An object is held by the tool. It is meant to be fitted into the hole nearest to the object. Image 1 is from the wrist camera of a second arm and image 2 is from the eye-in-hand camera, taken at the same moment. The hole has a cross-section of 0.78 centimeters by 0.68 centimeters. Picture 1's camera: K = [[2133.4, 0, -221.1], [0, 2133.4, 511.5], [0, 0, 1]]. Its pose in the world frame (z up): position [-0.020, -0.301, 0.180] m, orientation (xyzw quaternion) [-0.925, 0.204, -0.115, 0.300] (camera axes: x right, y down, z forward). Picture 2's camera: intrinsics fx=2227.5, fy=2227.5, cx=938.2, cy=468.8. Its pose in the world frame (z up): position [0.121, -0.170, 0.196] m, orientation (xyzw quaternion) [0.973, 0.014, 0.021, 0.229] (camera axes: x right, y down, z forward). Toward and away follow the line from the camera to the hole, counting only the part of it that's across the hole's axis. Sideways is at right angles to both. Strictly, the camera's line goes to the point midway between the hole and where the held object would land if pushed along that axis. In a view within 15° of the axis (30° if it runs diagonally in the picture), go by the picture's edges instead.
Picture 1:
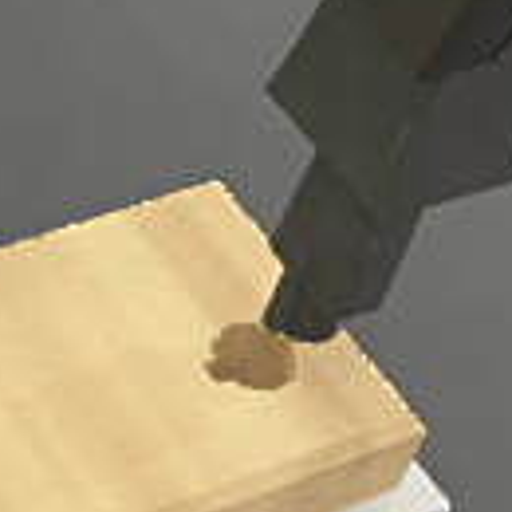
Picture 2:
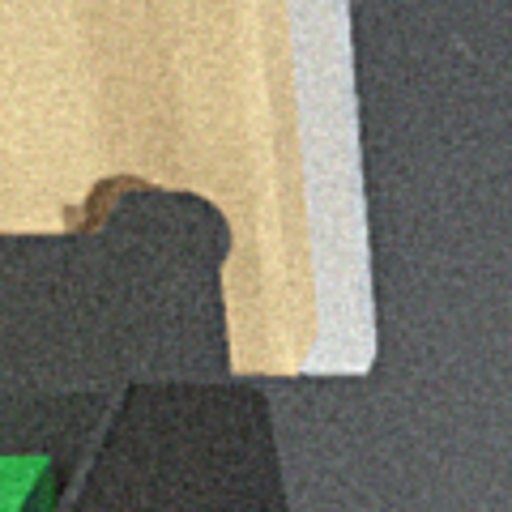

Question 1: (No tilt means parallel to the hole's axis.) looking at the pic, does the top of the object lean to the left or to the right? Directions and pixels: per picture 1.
right

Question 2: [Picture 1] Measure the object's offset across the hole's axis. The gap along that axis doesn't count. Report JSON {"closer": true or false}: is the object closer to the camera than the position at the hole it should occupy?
{"closer": false}

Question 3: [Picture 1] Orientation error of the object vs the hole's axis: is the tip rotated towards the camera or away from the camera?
Towards

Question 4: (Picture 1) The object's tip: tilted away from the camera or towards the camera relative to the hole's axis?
Towards

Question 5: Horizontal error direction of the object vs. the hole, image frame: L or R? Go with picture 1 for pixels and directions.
R
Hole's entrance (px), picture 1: (255, 356)
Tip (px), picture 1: (304, 317)
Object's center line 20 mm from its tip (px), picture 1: (395, 126)
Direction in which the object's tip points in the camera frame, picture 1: [-0.14, 0.62, 0.78]
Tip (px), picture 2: (186, 233)
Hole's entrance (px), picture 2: (130, 225)
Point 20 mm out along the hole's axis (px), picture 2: (29, 346)
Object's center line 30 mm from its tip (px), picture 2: (63, 434)
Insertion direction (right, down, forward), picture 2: [-0.03, -0.45, 0.89]
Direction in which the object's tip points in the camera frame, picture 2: [-0.09, -0.45, 0.89]
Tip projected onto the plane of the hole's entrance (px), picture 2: (195, 220)
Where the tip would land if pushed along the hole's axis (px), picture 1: (295, 337)

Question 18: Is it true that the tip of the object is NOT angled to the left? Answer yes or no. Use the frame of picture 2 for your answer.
no

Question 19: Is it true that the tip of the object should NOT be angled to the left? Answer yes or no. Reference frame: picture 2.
yes
